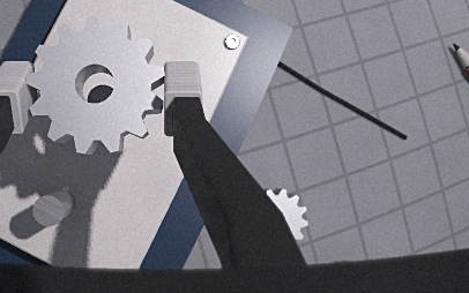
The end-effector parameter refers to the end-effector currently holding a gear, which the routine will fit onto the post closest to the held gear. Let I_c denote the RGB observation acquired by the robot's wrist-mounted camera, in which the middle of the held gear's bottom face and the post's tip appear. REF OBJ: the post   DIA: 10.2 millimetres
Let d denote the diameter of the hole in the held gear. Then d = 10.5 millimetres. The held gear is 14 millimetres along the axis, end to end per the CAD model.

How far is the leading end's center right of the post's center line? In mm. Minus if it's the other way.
0.6
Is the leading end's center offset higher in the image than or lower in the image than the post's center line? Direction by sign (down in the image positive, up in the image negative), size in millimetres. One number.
-0.6
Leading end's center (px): (100, 90)
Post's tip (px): (102, 100)
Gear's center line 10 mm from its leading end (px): (96, 85)
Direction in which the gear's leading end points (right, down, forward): [0.00, 0.19, 0.98]
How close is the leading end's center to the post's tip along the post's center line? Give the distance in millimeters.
Hard to tell when looking along the axis: roughly 9 to 27 mm. A side view would settle it.
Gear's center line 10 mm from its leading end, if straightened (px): (98, 86)
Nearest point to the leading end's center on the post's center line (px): (98, 92)
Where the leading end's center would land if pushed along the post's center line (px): (104, 98)
